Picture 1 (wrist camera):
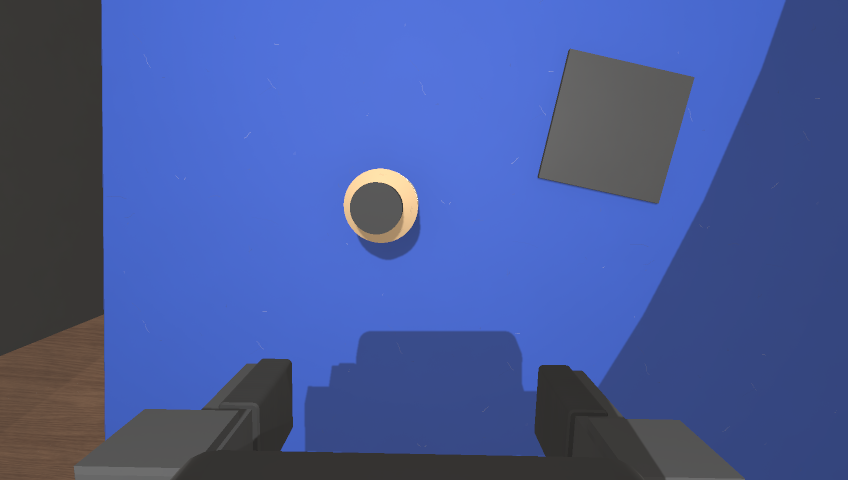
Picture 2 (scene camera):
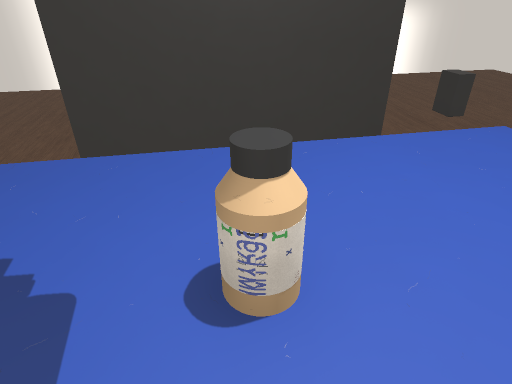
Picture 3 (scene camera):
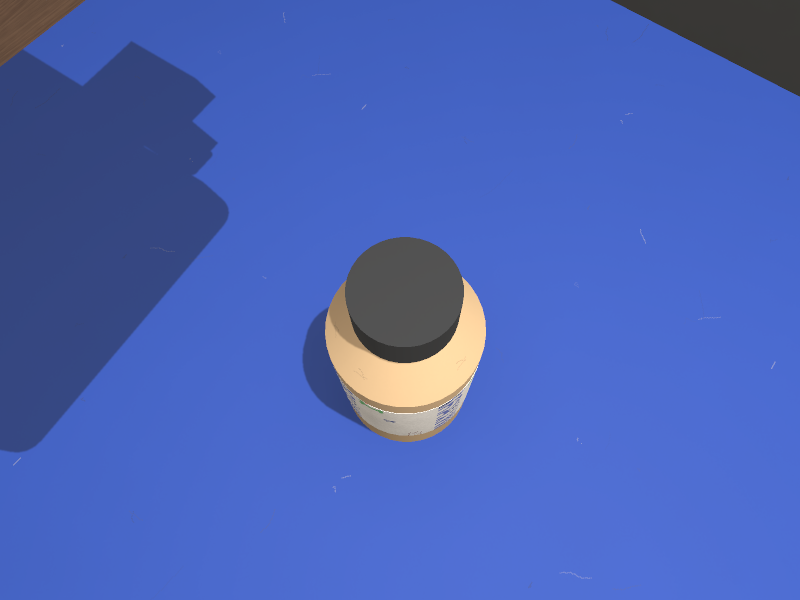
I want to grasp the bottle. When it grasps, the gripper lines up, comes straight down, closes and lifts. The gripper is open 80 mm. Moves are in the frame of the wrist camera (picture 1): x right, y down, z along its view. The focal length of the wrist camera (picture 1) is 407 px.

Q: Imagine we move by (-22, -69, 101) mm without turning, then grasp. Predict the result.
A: It's held firmly, and lifts cleanly.
